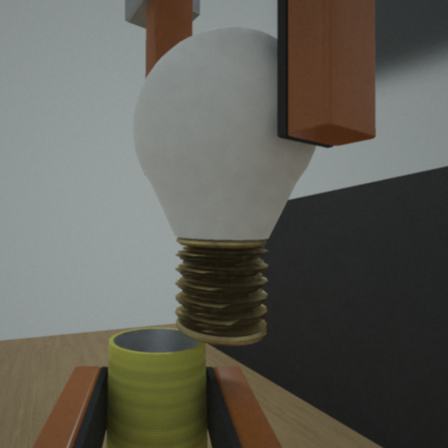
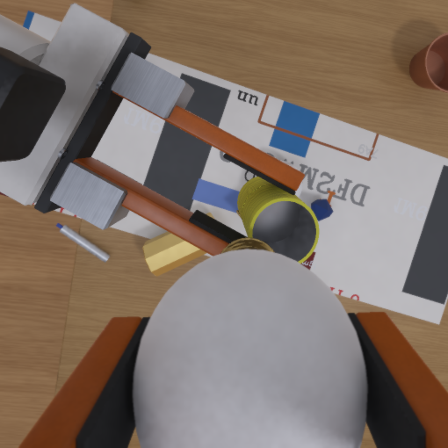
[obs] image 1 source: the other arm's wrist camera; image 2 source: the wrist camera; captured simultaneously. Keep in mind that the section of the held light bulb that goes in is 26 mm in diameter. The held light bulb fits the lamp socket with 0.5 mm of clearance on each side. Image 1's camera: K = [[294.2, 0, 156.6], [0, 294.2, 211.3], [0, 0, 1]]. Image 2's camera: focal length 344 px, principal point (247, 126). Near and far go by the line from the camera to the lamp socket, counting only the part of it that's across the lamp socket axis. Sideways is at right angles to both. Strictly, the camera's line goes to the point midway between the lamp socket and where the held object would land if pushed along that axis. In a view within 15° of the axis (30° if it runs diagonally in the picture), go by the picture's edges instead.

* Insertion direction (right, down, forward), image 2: [-0.12, -0.04, 0.99]
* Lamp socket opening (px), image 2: (284, 233)
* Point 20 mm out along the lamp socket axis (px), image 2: (297, 252)
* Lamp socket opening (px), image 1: (157, 338)
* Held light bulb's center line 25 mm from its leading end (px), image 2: (248, 299)
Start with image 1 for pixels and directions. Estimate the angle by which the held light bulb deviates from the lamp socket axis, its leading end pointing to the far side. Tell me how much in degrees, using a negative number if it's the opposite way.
7
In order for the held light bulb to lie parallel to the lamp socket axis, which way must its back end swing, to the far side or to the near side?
Far side
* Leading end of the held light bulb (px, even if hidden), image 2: (248, 268)
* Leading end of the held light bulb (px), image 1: (219, 328)
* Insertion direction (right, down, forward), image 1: [0.00, 0.99, -0.15]
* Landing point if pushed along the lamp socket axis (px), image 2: (246, 263)
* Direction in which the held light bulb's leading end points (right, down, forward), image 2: [0.00, 0.02, 1.00]
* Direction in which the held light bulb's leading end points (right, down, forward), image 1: [-0.01, 1.00, -0.02]
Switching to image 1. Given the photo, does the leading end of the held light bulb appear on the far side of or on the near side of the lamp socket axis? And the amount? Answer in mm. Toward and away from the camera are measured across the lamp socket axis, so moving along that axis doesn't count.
Near side, 6.5 mm
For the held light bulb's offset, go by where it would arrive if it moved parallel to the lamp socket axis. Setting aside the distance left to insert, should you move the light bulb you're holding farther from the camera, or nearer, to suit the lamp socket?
Farther
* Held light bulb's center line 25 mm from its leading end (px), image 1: (220, 240)
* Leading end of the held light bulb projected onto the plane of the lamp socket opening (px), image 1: (220, 346)
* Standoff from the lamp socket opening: 5.1 mm
